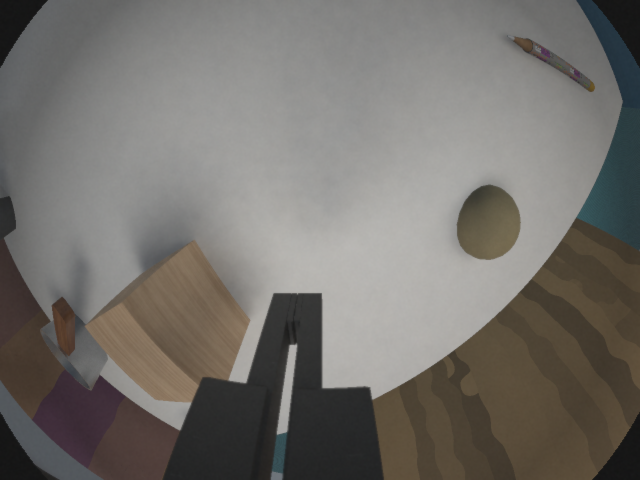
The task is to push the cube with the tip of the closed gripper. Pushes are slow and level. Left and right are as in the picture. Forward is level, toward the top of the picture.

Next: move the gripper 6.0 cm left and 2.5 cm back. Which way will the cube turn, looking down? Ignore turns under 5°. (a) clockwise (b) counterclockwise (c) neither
c

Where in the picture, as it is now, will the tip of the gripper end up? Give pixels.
(186, 334)

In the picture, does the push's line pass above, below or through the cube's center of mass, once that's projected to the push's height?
Through it
